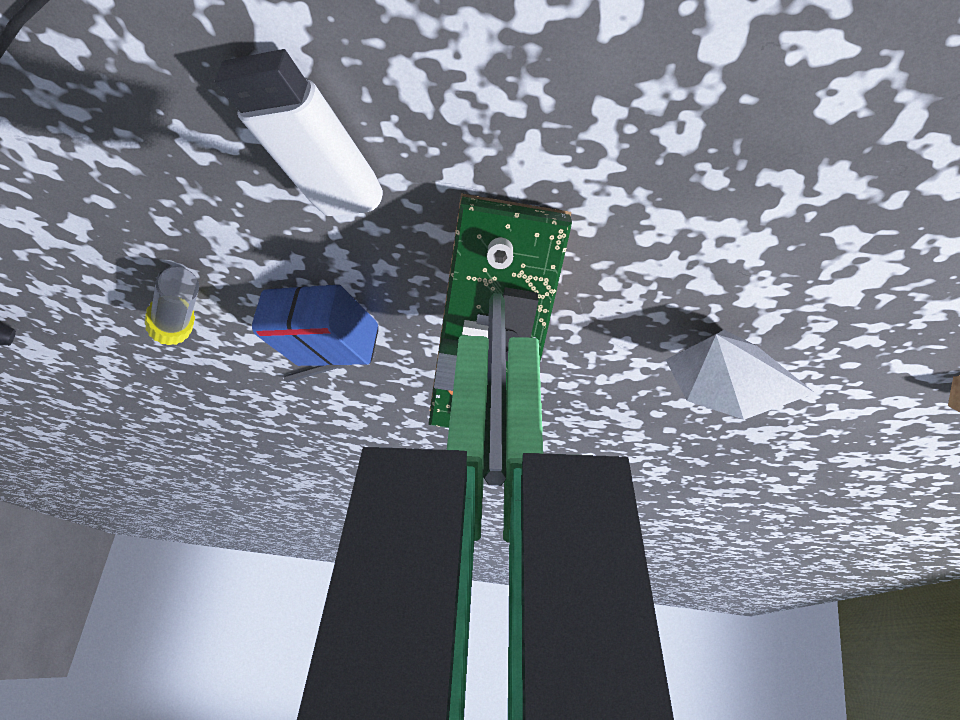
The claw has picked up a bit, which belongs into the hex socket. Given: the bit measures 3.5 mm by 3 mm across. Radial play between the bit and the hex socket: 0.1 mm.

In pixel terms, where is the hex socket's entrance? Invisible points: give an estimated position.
[500, 256]

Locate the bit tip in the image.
[497, 299]

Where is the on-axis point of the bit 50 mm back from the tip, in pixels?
[495, 423]

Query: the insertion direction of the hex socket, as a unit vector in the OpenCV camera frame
[0.04, -0.47, 0.88]

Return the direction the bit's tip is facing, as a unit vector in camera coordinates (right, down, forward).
[0.03, -0.48, 0.88]

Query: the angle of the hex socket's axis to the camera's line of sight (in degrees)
19°

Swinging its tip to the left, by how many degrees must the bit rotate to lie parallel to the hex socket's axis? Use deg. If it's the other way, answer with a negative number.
-1

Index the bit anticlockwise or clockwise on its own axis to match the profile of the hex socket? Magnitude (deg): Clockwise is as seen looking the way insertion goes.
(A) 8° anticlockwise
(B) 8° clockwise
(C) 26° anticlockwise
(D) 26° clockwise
B

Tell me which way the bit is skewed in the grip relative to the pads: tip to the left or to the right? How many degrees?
Left, 1°

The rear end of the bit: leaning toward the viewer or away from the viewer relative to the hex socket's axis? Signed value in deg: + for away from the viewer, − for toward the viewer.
0

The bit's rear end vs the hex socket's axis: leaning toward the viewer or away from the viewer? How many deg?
0°

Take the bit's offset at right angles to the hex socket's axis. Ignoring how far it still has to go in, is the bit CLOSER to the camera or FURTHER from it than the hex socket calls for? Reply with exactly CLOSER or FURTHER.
FURTHER

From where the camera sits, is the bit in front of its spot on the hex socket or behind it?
behind
